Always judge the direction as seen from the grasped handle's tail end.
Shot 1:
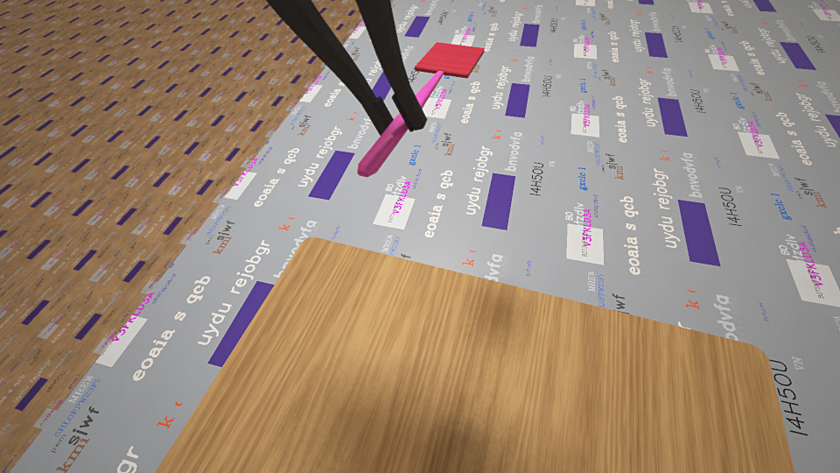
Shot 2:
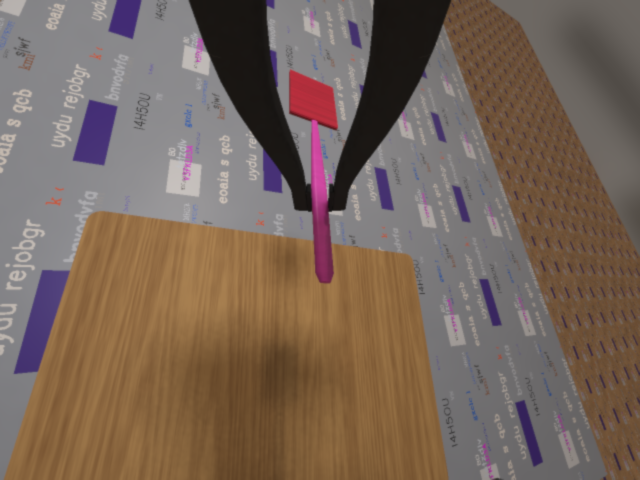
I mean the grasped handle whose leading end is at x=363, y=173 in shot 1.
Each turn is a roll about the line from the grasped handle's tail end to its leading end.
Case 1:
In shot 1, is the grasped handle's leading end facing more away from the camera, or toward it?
toward
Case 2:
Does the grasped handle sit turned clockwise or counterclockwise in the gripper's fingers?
counterclockwise
